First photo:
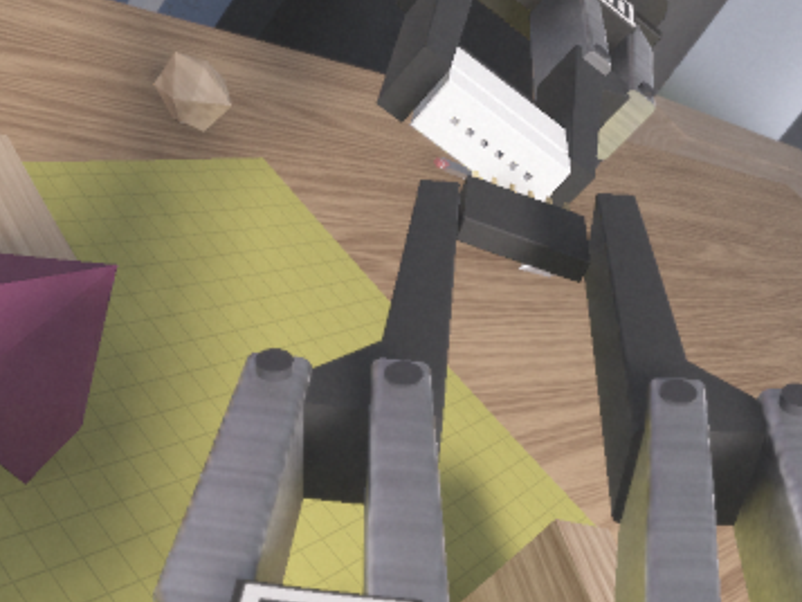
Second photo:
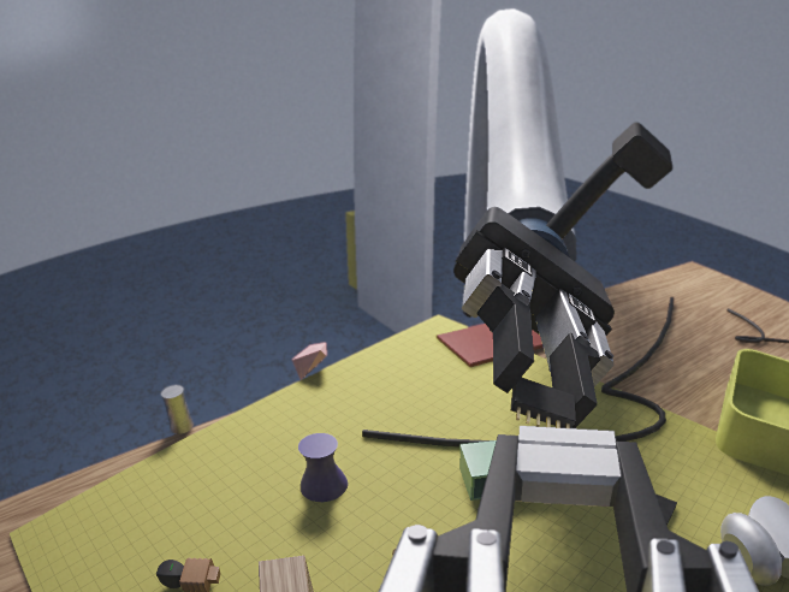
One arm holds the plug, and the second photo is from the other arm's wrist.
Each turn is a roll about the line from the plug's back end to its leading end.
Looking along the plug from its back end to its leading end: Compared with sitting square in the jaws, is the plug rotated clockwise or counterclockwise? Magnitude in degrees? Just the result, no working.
16 degrees clockwise
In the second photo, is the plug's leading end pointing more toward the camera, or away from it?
toward
